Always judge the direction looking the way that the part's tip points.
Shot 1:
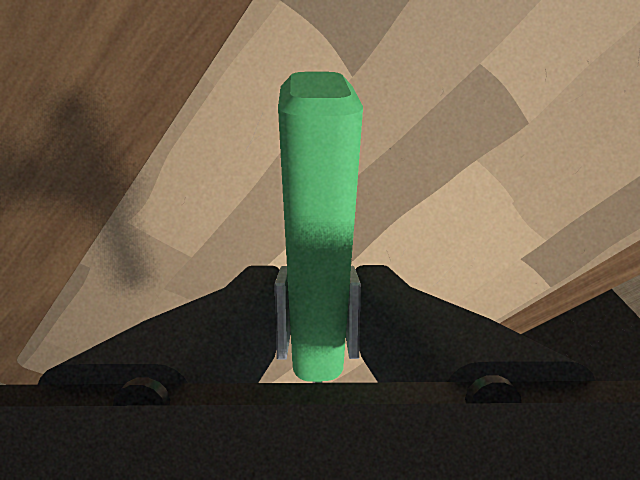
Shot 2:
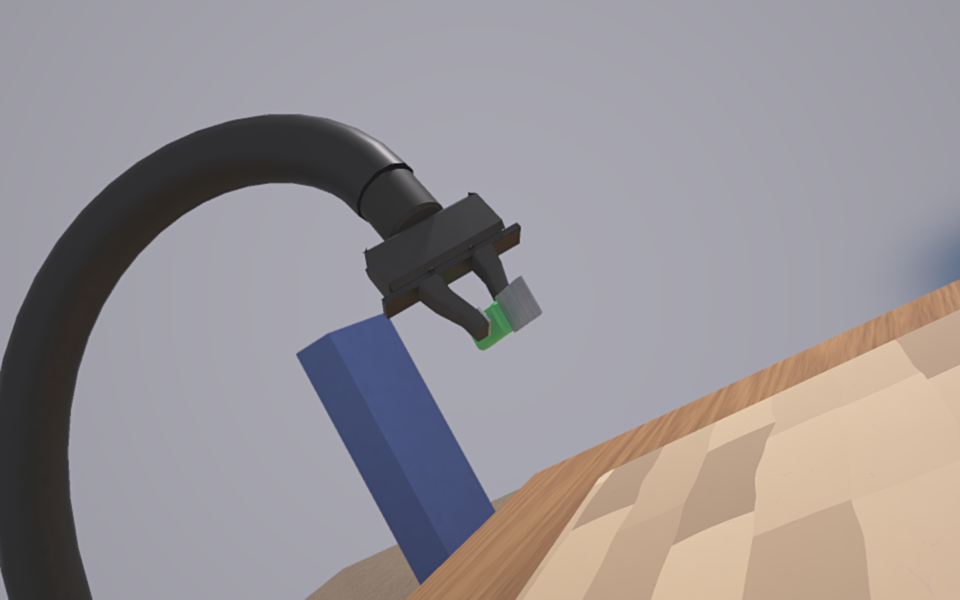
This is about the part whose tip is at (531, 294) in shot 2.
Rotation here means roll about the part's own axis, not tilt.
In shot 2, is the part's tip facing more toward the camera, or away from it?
Toward

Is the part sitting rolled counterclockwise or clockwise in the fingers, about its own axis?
Counterclockwise

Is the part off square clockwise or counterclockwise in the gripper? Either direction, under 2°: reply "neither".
Counterclockwise
